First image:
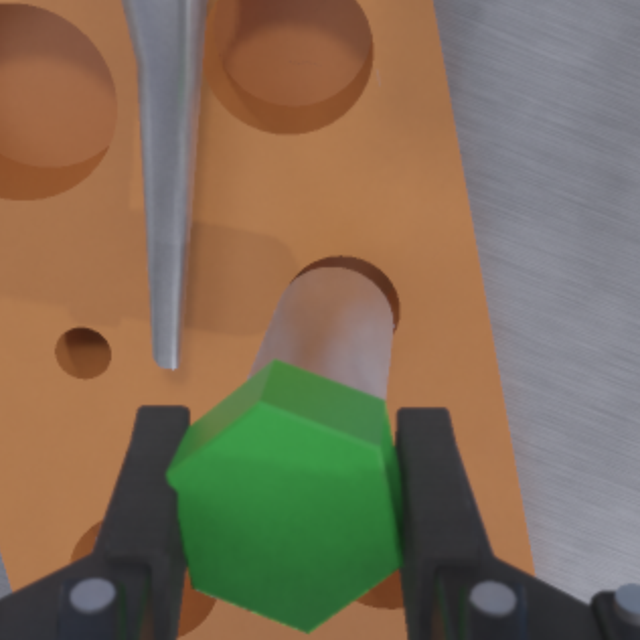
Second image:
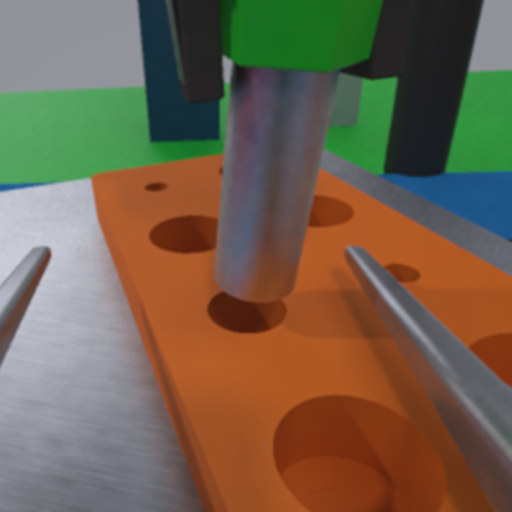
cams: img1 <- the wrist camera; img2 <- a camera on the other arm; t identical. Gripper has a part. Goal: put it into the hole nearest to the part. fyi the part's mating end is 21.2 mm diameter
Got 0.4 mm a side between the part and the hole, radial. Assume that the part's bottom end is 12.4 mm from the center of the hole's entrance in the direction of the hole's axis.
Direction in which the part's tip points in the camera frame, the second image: [-0.02, 0.82, 0.57]
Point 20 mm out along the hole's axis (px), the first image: [340, 359]
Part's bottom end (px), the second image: [254, 276]
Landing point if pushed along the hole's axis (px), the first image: [334, 295]
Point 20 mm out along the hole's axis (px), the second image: [247, 246]
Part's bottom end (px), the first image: [333, 324]
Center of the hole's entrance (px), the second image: [246, 308]

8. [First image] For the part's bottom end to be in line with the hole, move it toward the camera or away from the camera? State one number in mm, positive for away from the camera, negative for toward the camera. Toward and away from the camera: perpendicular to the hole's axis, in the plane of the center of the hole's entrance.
2.9

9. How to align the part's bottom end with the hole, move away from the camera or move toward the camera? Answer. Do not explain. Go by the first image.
Away

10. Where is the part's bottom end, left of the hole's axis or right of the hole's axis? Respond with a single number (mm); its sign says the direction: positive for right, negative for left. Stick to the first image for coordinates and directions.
-1.4
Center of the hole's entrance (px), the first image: [341, 310]

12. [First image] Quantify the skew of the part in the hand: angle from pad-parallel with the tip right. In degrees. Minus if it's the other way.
6.9
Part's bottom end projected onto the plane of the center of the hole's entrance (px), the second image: [253, 314]
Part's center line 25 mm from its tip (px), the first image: [319, 379]

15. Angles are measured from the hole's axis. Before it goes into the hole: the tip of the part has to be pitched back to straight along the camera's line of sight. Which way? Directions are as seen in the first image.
Toward the lens
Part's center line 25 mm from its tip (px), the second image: [267, 190]

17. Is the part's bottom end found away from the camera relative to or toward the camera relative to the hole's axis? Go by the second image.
Toward

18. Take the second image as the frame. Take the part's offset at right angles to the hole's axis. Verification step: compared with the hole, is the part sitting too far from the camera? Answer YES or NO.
NO
